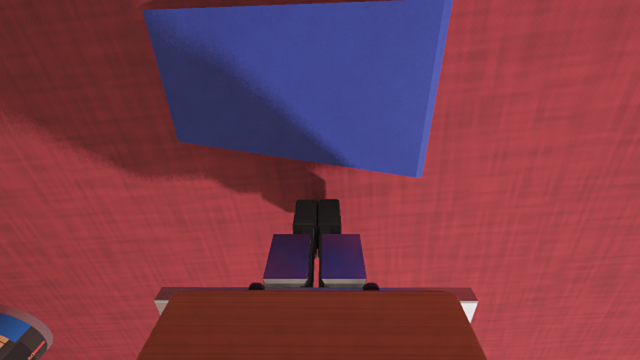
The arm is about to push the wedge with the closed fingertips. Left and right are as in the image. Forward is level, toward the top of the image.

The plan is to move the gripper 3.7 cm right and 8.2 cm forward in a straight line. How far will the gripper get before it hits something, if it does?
About 3.0 cm
